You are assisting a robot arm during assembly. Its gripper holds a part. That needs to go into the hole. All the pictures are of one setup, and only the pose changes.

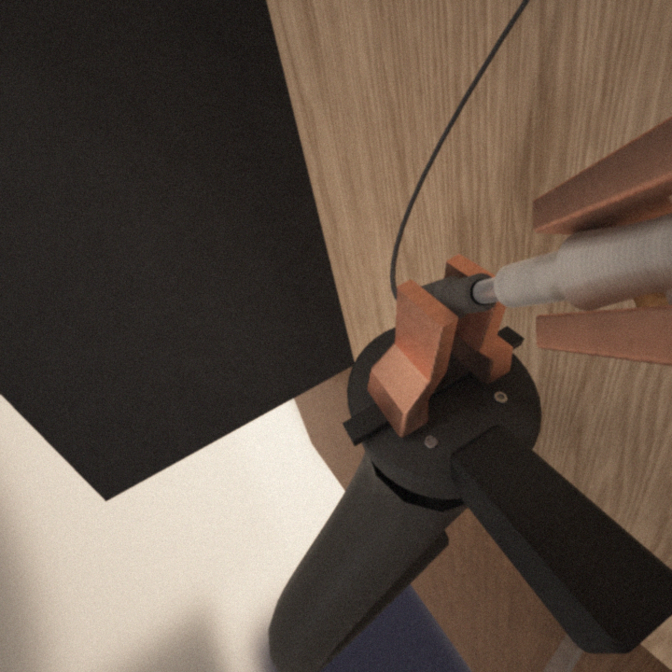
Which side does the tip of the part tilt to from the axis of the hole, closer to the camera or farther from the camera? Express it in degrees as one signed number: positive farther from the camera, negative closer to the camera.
0

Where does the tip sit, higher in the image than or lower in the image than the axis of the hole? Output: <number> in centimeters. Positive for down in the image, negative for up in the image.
0.00

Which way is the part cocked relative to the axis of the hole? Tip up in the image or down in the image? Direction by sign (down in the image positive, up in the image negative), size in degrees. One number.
0
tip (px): [482, 292]
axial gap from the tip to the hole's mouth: 0.02 cm

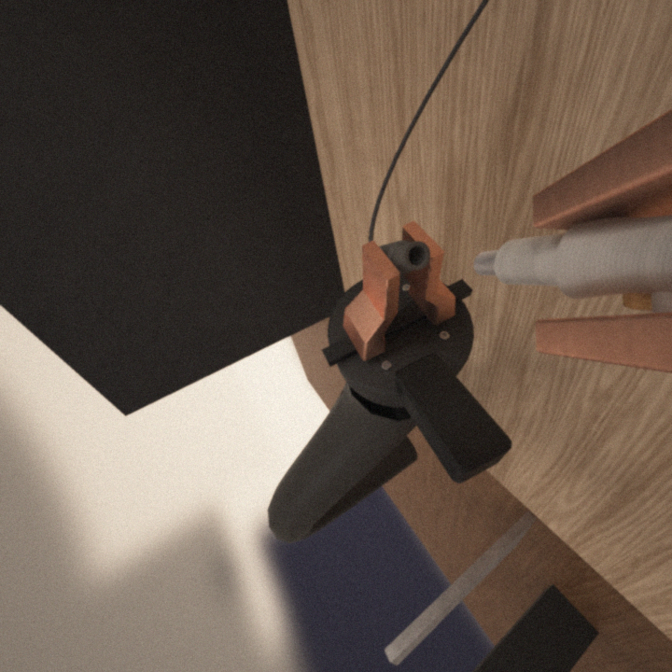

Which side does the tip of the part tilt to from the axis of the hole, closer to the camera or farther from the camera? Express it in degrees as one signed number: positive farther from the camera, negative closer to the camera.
0

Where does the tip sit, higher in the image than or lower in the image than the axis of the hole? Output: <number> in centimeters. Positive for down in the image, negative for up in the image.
0.36

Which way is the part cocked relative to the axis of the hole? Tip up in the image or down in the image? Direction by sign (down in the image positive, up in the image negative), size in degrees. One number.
0
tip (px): [483, 263]
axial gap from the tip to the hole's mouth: 2.84 cm
